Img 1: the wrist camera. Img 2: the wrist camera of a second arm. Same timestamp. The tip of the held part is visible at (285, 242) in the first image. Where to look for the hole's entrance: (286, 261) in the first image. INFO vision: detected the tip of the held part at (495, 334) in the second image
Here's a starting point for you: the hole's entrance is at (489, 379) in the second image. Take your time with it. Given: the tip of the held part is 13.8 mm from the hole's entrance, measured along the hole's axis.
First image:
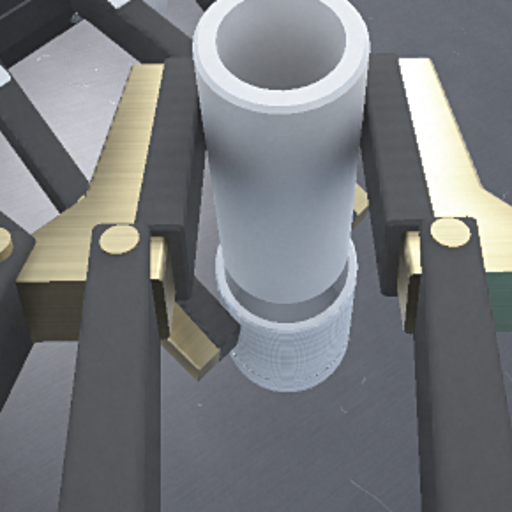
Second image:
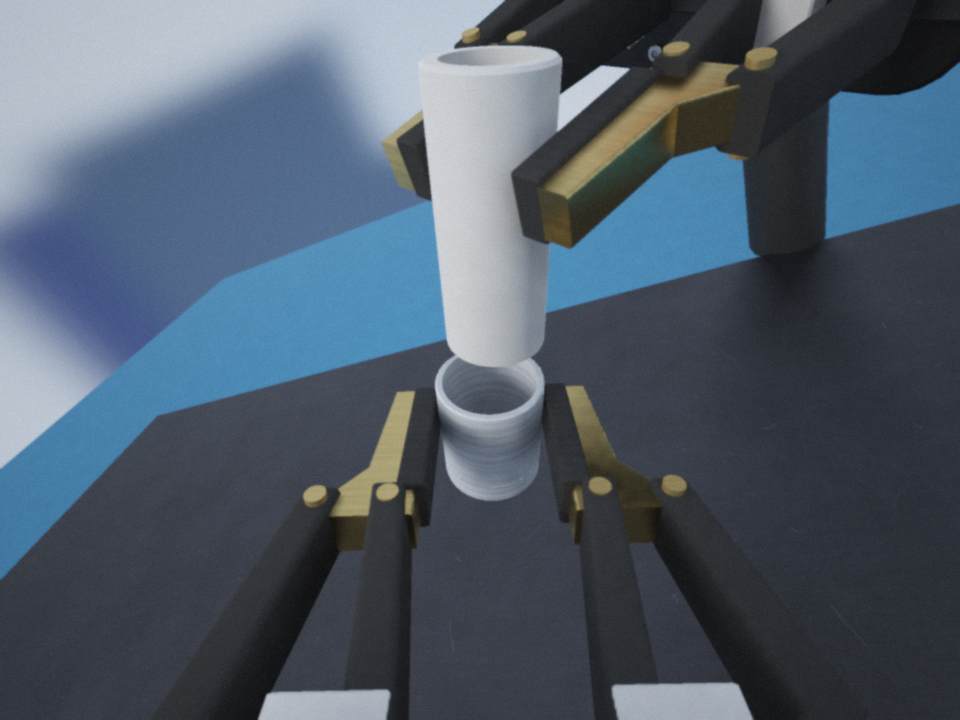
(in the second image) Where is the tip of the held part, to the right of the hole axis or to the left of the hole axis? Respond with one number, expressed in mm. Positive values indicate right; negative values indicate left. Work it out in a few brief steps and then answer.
Tip at (495, 334), hole at (489, 379)
Gap along the axis ≈ 13.8 mm
Pushed straight in, it lands at (496, 374)
Its miss has a component of 6.8 px right
Scale that way ≈ 3.67 px/mm
Offset = 6.8 / 3.67 = 1.9 mm
So: 1.9
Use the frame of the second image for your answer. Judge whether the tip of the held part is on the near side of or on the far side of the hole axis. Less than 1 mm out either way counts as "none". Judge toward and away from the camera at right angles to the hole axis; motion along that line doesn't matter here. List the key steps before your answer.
The second image: tip at (495, 334), hole at (489, 379)
The first image: tip at (285, 242), hole at (286, 261)
Let g be the gap along the axis, d the offset away from the second image's camera, and s the offset to the right in the second image
s ≈ 1.9 mm
In the second image it looks 11.3 mm out along the axis: 0.73 g + 0.68 d - 0.01 s = 11.3
In the first image it looks 3.7 mm out along the axis: 0.44 g - 0.65 d - 0.63 s = 3.7
Solving: g = 13.8 mm, d = 1.8 mm
So: Far side
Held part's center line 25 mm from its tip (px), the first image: (283, 173)
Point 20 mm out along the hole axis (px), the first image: (285, 214)
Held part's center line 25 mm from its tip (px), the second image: (493, 245)
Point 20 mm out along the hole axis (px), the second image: (487, 319)
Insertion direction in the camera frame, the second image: [0.04, 0.76, 0.65]
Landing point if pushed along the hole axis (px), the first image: (285, 273)
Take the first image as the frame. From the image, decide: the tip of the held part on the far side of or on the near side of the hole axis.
Near side
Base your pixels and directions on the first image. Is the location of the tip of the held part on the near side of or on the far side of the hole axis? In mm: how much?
2.6 mm to the near side
